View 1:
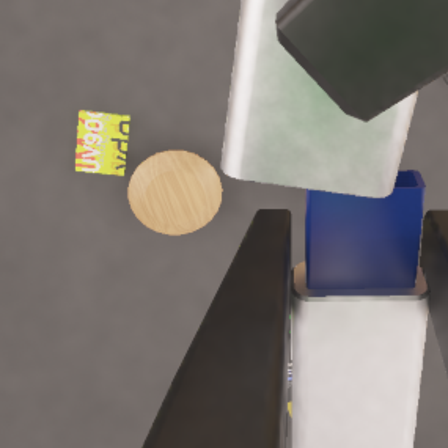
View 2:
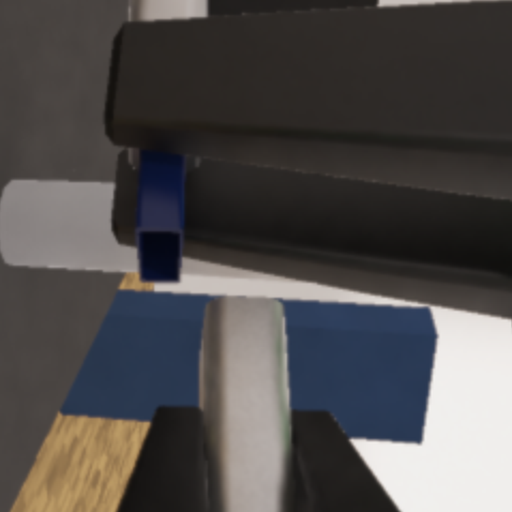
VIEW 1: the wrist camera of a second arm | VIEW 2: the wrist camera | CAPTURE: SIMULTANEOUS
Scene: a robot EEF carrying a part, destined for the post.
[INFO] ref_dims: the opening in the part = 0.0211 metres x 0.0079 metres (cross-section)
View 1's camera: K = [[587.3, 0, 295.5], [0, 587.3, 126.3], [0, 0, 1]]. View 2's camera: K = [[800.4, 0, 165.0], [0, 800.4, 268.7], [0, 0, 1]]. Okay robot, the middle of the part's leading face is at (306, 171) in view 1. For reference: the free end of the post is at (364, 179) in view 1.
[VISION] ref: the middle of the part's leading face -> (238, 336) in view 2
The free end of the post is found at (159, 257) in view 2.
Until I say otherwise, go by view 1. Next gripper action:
Swing the part's rear end 9° to the left, pivoting on its leading end. Shift the part 8.8 mm to the right and 12.8 mm further from the camera. Then push it straight on.
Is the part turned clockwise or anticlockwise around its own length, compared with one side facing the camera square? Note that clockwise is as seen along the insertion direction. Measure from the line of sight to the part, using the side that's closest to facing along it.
anticlockwise
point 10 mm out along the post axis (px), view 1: (367, 123)
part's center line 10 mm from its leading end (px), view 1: (318, 106)
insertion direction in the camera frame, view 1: [0.00, 0.92, 0.40]
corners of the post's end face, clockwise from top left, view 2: (135, 226), (183, 228), (180, 284), (139, 282)
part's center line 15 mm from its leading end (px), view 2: (241, 433)
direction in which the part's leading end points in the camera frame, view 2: [0.03, -0.85, 0.53]
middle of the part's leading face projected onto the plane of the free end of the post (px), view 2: (238, 286)
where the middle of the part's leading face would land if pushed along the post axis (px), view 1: (306, 218)
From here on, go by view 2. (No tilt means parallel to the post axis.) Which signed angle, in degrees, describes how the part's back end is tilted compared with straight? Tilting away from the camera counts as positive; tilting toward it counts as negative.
-9°
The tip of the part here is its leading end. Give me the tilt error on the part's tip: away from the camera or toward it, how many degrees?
Away from the camera, 9°
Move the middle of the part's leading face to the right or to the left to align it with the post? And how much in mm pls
11.5 mm left
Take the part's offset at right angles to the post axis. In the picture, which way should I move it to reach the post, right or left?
left
